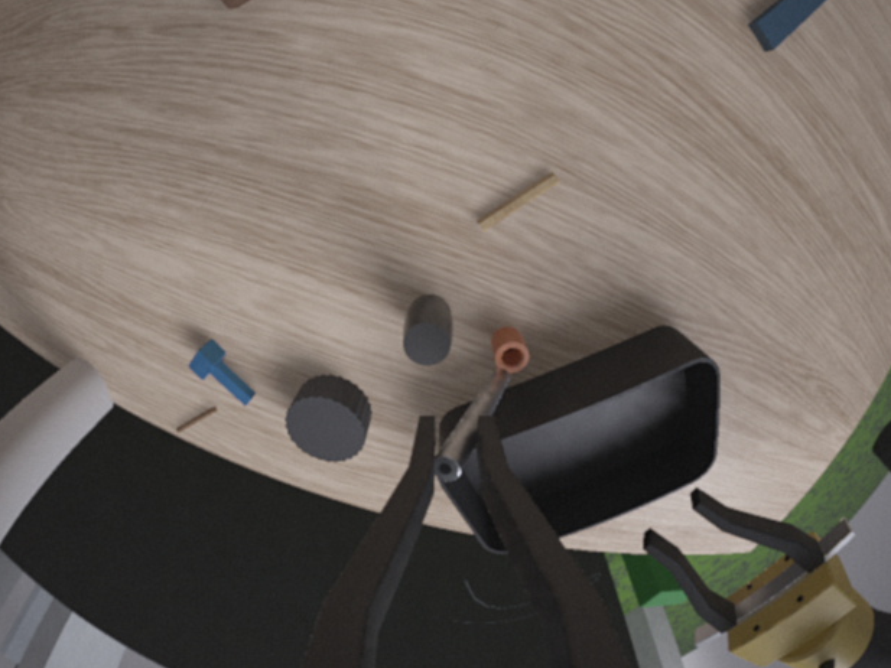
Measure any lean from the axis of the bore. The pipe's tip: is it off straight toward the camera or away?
Away, by 17°.
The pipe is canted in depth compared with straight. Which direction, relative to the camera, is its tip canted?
Away from the camera
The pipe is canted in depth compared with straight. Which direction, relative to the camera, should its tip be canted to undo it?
Toward the camera
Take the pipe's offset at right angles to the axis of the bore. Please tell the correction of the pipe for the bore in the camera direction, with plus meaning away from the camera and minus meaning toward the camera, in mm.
-4.1 mm
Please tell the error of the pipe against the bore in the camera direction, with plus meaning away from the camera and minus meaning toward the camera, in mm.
+4.1 mm
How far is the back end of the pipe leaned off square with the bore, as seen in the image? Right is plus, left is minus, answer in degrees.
-14°
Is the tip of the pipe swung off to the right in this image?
Yes.
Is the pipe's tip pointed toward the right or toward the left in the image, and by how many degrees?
Toward the right, 14°
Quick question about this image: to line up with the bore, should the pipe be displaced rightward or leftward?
It should be displaced rightward.
